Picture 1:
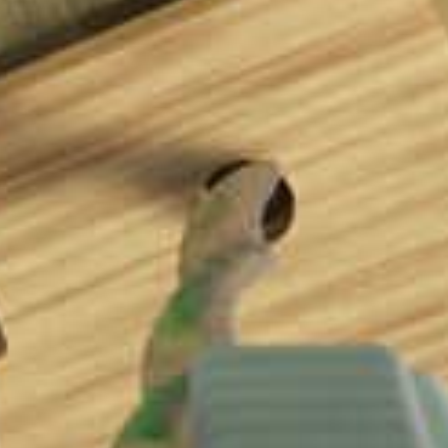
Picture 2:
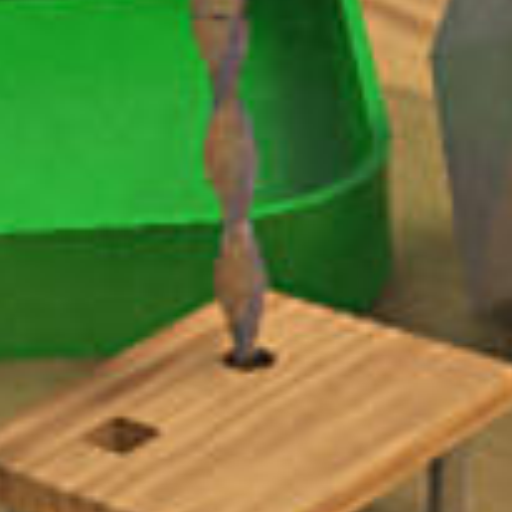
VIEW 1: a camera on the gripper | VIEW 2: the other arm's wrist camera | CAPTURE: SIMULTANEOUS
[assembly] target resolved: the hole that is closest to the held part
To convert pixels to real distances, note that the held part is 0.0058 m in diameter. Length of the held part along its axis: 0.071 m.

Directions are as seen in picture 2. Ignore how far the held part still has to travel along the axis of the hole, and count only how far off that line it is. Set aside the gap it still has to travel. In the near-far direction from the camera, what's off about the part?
It's too far from the camera.

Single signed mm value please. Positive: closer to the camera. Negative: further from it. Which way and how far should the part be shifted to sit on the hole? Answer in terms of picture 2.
0.8

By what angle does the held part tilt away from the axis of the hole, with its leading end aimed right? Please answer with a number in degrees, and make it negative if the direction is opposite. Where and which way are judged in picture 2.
1.8

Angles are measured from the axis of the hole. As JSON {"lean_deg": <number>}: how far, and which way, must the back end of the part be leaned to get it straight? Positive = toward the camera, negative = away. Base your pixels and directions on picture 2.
{"lean_deg": -2.3}

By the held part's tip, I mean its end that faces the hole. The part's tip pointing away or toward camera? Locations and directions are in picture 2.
away
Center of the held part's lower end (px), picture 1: (246, 193)
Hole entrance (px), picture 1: (247, 205)
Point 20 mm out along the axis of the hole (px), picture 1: (224, 333)
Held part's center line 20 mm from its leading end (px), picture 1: (206, 326)
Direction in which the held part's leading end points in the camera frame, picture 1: [0.23, -0.35, 0.91]
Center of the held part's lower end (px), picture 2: (245, 353)
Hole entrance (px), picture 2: (249, 359)
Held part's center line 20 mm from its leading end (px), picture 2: (231, 184)
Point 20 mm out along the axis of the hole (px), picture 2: (242, 186)
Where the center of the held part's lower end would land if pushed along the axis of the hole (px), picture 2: (245, 356)
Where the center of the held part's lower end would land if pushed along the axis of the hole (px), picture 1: (246, 191)
